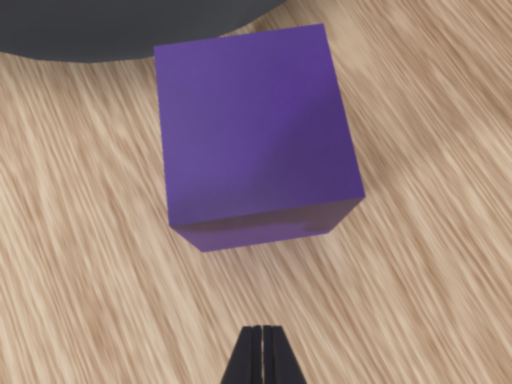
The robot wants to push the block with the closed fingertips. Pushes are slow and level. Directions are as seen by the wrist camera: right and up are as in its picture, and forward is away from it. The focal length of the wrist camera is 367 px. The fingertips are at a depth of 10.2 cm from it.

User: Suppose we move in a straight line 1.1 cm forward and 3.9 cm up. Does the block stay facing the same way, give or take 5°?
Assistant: Yes

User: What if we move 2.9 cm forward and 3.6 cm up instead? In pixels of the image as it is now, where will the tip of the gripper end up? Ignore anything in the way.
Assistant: [260, 205]

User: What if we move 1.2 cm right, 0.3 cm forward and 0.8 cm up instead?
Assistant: [302, 305]

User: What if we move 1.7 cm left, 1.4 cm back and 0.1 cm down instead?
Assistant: [194, 366]
